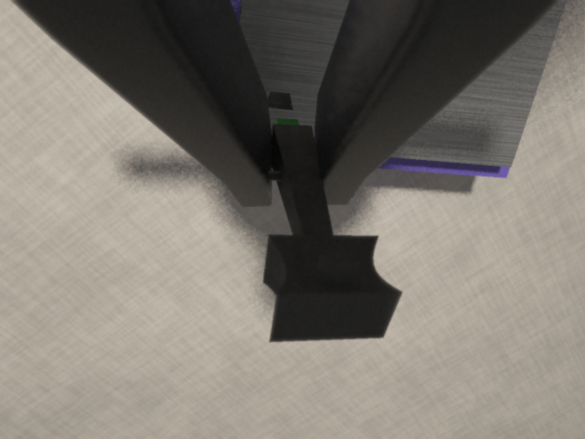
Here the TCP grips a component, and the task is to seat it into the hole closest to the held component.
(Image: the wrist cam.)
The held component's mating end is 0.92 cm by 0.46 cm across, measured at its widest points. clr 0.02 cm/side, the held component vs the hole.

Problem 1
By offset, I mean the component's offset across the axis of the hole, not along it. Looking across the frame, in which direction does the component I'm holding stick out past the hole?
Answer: To the left.

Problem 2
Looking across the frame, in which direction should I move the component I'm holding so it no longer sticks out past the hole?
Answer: To the right.

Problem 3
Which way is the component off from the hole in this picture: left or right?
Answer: left

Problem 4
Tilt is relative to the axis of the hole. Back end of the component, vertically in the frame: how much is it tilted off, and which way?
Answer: 15°, down

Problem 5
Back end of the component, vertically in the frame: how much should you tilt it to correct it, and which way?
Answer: 15°, up

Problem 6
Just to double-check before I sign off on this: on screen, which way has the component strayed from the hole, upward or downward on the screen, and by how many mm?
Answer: Downward, 2.0 mm

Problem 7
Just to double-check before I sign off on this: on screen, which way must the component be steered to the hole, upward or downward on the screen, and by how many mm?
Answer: Upward, 2.0 mm
